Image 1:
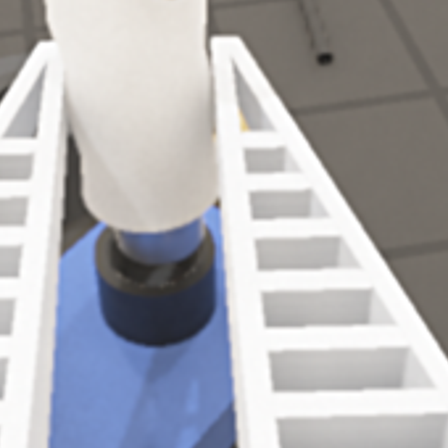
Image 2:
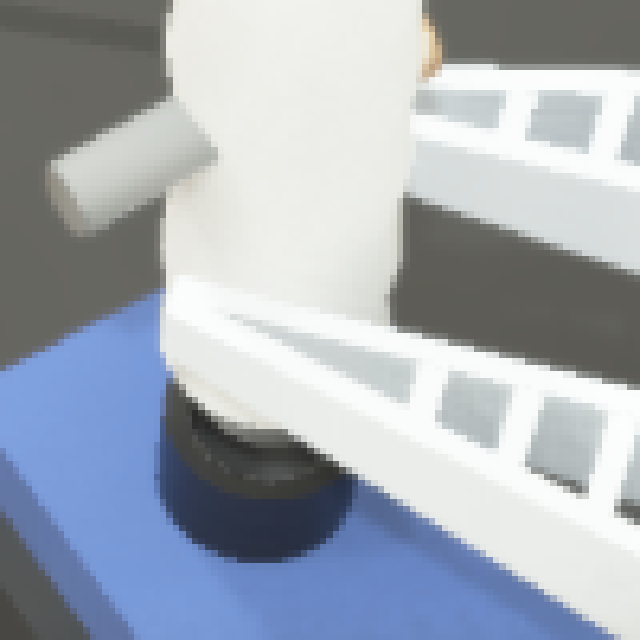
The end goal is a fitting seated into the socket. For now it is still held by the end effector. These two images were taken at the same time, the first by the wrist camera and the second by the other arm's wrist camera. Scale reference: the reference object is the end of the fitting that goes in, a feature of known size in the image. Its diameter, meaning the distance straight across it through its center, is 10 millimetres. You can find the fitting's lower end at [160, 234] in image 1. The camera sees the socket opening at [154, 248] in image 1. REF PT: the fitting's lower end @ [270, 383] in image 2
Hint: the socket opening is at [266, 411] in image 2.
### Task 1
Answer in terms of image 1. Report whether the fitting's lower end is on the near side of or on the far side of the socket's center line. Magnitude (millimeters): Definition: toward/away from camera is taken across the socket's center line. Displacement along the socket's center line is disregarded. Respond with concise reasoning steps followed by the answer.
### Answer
Image 1: lower end at [160, 234], socket at [154, 248]
Image 2: lower end at [270, 383], socket at [266, 411]
Let g be the gap along the axis, d the offset away from image 1's camera, and s the offset to the right in image 1
s ≈ 0.9 mm
In image 1 it looks 1.6 mm out along the axis: 0.68 g + 0.73 d = 1.6
In image 2 it looks 0.0 mm across the axis (right is positive): -0.99 d + 0.1 s = 0.0
Solving: g = 2.3 mm, d = 0.1 mm
Answer: 0.1 mm to the far side

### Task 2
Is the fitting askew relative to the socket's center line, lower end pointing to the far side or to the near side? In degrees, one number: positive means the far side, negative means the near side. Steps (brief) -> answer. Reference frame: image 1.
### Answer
If it were straight, the fitting would be seen about 44° from end-on
It's seen about 46° from end-on
Its rear end leans 46 - 44 = 2° to the far side, so its lower end points to the near side
Answer: -2

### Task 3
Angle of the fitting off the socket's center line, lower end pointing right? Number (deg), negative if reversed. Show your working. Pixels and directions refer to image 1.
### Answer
Lower end at [160, 234]
20 mm back along its center line: [139, 92]
If it were straight, that would be at [151, 96]
The difference has a component of 11.3 px left
At about 9.87 px/mm, that's 11.3 / 9.87 = 1.1 mm
Its rear end leans asin(1.1 / 20) = 3° that way, so its lower end points right
Answer: 3

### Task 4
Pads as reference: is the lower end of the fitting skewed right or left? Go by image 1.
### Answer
Right

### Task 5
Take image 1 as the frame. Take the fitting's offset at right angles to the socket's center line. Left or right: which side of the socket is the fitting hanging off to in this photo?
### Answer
right

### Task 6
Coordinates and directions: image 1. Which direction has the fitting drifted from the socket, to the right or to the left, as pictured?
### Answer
It has drifted to the right.
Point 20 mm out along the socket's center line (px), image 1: [143, 113]
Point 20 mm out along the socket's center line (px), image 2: [292, 250]
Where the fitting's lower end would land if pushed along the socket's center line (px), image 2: [267, 400]
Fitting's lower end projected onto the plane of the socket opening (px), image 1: [161, 247]

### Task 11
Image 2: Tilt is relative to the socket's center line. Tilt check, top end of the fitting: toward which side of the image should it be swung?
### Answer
Right

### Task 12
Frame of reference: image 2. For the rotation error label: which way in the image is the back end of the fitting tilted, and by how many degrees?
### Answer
Left, 3°
